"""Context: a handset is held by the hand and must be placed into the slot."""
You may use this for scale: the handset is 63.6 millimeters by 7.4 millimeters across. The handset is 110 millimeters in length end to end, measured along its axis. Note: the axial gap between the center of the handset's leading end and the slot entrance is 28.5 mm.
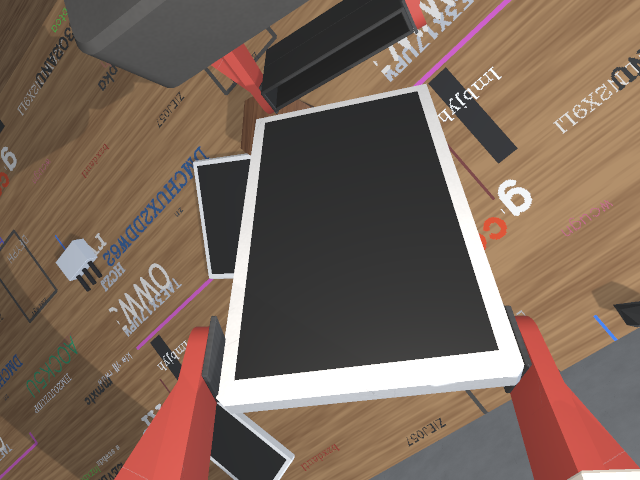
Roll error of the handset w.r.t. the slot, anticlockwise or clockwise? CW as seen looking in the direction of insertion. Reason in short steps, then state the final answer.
Across its tip, its midline runs from [263, 124] to [422, 91]
Matched to the slot, that would run from [274, 144] to [416, 67]
So it's rolled about 19° clockwise
Answer: clockwise
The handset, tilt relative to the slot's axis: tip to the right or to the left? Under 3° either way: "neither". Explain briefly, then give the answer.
Tip at [340, 108]
50 mm back along its center line: [348, 200]
If it were straight, that would be at [349, 200]
The difference has a component of 0.9 px to the left
At about 3.34 px/mm, that's 0.9 / 3.34 = 0.3 mm
Its tail end leans asin(0.3 / 50) = 0° that way
Answer: neither
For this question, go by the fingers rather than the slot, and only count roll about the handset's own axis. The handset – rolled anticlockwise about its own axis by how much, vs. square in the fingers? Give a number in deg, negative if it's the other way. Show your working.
Across its tip, its midline runs from [263, 124] to [422, 91]
Square in the fingers, that would run from [259, 111] to [421, 105]
So it's rolled about 11° anticlockwise
Answer: 11
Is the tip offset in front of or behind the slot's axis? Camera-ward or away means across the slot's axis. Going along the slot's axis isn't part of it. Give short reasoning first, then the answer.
Tip at [340, 108], slot at [333, 64]
Gap along the axis ≈ 28.5 mm
Pushed straight in, it lands at [336, 71]
Its miss has a component of 6.6 px away from the viewer
Scale that way ≈ 2.28 px/mm
Offset = 6.6 / 2.28 = 2.9 mm
Answer: behind
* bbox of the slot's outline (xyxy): [265, 13, 409, 108]
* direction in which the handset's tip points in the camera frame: [-0.02, -0.75, 0.66]
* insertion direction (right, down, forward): [-0.02, -0.75, 0.66]
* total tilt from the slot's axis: 1°
